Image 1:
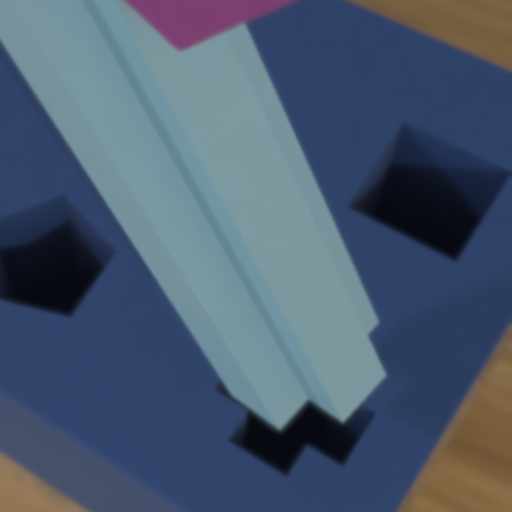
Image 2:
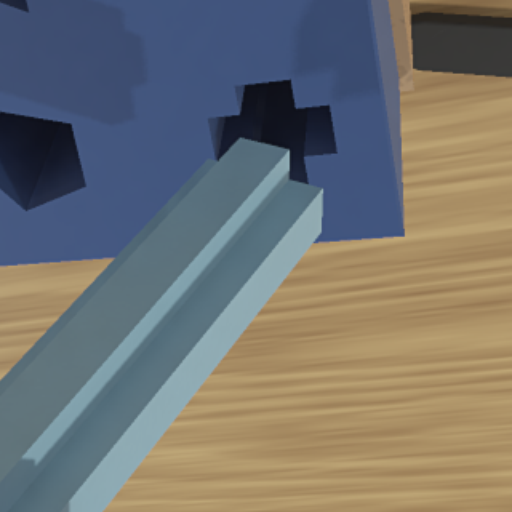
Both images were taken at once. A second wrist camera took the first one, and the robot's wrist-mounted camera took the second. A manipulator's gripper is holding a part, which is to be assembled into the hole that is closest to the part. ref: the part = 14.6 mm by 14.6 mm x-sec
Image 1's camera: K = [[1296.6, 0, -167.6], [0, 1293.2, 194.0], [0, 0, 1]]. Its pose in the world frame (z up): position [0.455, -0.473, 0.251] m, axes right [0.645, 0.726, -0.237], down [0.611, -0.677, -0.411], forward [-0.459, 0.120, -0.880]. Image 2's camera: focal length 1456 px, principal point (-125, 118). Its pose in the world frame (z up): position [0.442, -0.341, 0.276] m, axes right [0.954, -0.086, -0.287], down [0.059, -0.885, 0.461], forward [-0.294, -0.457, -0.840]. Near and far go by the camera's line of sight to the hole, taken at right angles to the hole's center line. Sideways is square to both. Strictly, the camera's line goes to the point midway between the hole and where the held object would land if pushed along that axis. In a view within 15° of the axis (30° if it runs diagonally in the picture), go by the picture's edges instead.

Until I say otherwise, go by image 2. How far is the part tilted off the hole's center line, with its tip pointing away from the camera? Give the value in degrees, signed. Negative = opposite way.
-5

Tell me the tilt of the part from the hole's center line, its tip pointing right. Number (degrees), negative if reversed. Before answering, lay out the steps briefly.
Tip at (264, 194)
50 mm back along its center line: (46, 447)
If it were straight, that would be at (230, 468)
The difference has a component of 188.0 px left
At about 10.67 px/mm, that's 188.0 / 10.67 = 17.6 mm
Its back end leans asin(17.6 / 50) = 21° that way, so its tip points right
=> 21

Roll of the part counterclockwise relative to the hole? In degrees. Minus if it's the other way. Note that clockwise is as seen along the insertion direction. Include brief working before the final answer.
Across its tip, its midline runs from (208, 179) to (322, 210)
Matched to the hole, that would run from (209, 188) to (321, 201)
So it's rolled about 10° clockwise
=> -10
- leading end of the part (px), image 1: (304, 359)
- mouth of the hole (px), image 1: (293, 400)
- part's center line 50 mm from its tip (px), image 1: (131, 43)
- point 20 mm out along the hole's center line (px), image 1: (309, 345)
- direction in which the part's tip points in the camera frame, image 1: [0.50, 0.56, 0.66]
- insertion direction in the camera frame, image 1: [0.24, 0.41, 0.88]
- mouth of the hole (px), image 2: (271, 135)
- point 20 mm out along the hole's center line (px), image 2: (262, 215)
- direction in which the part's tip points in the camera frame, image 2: [0.60, -0.47, 0.65]
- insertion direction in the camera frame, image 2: [0.29, -0.46, 0.84]
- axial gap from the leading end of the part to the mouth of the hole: 15.2 mm
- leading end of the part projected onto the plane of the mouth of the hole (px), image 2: (271, 135)
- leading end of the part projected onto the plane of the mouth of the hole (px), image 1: (293, 400)
